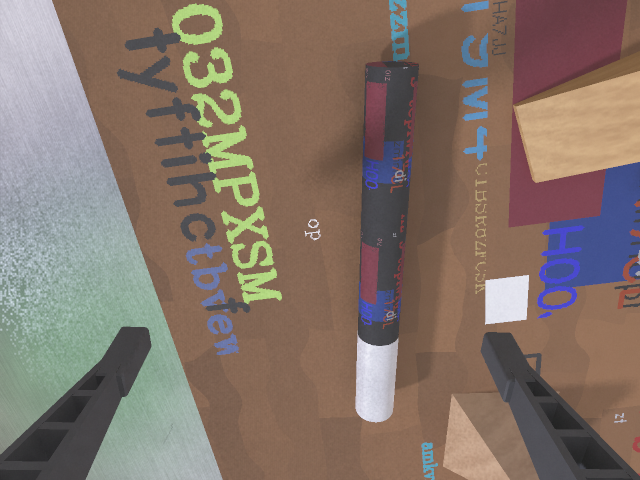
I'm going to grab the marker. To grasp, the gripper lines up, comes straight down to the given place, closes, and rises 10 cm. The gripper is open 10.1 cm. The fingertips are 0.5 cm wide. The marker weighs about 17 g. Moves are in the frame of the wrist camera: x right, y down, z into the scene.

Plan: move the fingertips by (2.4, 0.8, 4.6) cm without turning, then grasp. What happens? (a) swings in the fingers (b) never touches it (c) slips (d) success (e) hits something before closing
d
